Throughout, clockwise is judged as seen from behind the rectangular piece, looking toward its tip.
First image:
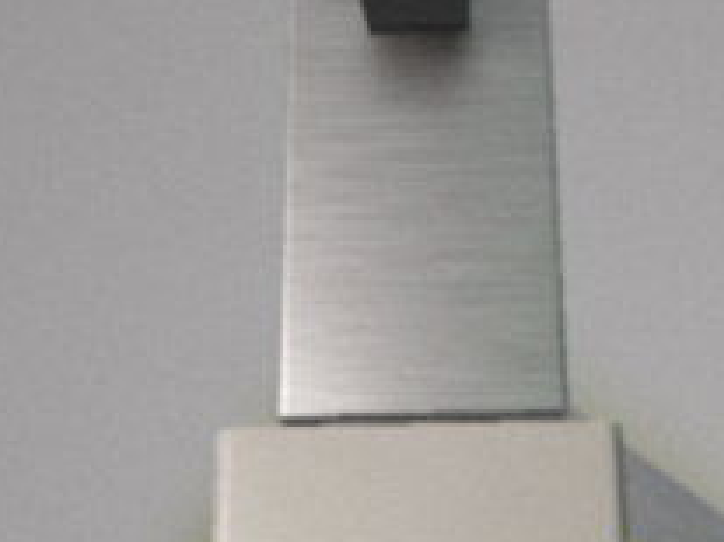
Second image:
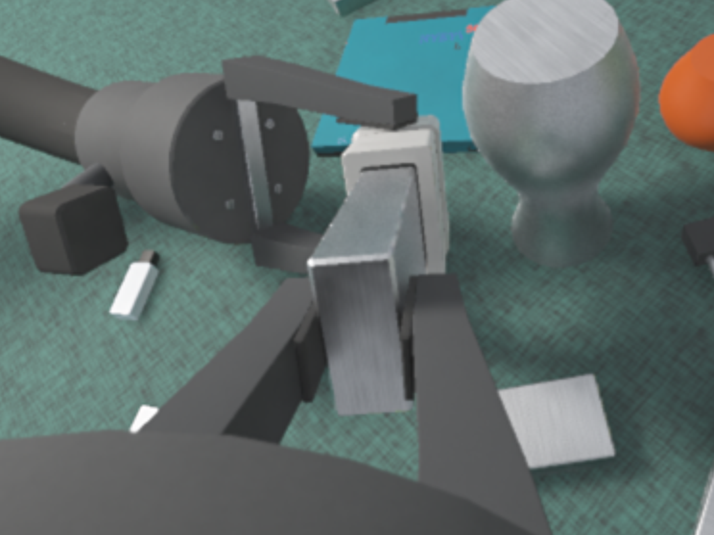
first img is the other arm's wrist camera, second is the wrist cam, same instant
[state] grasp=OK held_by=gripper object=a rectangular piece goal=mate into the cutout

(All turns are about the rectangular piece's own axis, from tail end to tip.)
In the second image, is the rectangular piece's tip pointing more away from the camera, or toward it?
away
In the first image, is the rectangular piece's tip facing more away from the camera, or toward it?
toward
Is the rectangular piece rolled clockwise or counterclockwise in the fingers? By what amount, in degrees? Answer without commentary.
counterclockwise, 3°
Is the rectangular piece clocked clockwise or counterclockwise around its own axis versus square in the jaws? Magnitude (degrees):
counterclockwise, 3°
